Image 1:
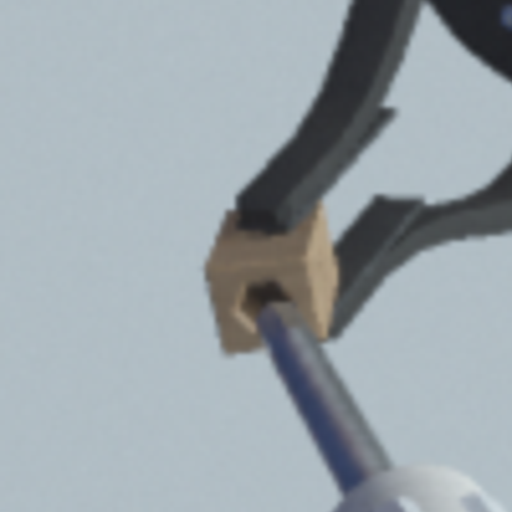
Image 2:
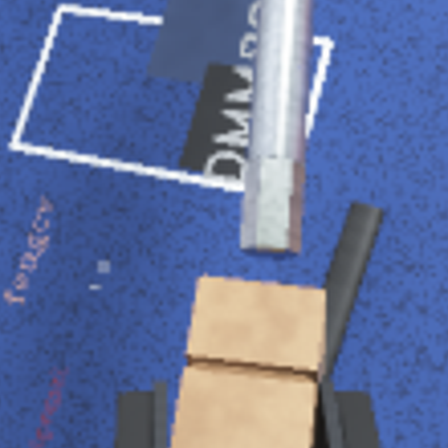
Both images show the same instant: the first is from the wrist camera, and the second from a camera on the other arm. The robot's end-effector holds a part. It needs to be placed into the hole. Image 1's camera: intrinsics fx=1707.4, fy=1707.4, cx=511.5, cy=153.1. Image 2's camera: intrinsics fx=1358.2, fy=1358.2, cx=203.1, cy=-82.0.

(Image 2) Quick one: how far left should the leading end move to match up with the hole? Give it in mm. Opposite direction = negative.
0
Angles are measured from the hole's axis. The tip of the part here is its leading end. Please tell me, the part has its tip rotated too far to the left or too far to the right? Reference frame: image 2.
Too far to the right.
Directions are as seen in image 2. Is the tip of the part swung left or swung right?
It's swung right.
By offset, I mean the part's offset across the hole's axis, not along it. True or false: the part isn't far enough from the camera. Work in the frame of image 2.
True
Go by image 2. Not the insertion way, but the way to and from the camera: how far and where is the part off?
2 mm too close to the camera
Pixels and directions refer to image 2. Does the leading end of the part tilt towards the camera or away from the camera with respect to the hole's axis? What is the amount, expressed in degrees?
Away, 19°
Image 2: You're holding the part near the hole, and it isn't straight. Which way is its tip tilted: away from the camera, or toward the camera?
away
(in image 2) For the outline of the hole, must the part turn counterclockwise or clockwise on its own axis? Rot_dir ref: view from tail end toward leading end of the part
Counterclockwise
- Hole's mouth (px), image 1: (264, 306)
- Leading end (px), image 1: (277, 321)
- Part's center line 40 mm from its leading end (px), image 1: (354, 456)
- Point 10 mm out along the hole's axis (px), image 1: (255, 338)
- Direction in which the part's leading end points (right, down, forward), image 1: [-0.34, -0.29, 0.89]
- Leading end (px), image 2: (269, 255)
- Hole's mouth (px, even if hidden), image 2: (264, 312)
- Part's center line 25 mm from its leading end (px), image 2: (284, 37)
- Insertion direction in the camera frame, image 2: [-0.15, 0.73, -0.66]
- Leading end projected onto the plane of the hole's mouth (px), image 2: (263, 301)
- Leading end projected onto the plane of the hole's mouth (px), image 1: (282, 304)
